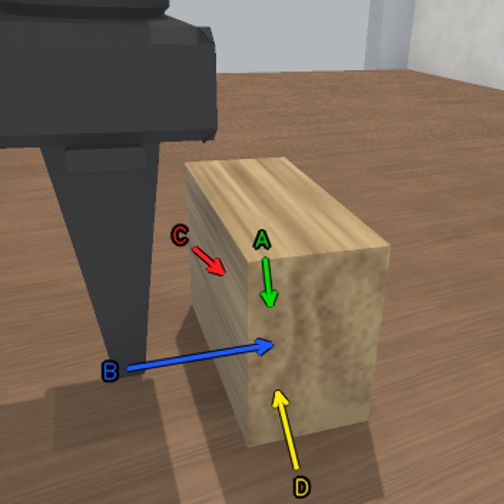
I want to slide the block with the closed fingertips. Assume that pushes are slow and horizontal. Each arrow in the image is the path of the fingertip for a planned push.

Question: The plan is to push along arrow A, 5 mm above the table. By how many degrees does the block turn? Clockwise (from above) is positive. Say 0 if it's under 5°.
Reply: 0
